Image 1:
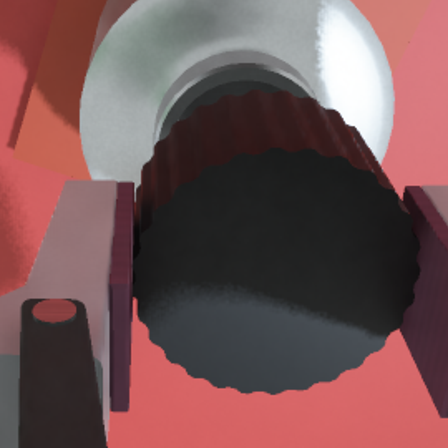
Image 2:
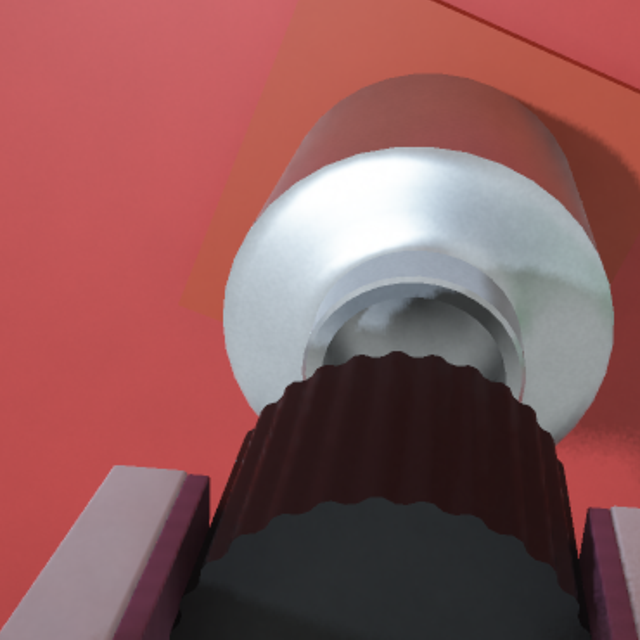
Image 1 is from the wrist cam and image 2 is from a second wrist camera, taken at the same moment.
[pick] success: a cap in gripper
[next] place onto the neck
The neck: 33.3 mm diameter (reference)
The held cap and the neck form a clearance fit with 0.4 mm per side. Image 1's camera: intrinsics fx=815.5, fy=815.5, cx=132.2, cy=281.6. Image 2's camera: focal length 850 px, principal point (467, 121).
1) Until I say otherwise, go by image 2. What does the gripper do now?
It's lined up and straight, so guide it straight on.
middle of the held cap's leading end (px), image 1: (256, 208)
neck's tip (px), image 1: (241, 151)
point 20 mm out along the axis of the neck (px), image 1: (252, 195)
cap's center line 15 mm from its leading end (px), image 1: (267, 253)
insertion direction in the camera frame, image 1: [0.02, -0.51, 0.86]
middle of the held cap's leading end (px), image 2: (400, 498)
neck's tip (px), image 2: (413, 379)
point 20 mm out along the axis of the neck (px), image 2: (403, 472)
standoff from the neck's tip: 24.7 mm
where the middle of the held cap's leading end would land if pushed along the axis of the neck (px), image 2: (413, 378)
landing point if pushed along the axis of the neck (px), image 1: (242, 151)
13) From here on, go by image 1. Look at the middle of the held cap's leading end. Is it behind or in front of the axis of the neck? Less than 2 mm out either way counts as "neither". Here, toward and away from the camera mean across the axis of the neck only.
neither
